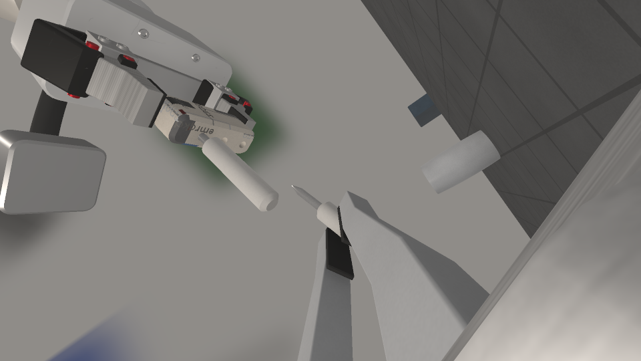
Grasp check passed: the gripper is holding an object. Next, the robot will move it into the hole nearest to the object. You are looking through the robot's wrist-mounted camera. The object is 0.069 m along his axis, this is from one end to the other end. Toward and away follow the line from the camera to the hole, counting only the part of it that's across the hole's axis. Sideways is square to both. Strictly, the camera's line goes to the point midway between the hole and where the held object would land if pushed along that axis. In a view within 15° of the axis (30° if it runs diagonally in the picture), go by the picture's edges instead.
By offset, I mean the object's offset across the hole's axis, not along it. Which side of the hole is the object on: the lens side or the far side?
the far side
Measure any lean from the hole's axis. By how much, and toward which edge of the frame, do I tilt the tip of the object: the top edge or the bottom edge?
3.5° toward the top edge
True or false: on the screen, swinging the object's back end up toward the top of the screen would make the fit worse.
True
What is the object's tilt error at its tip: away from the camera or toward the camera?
The tip is off by 7.1° away from the camera.
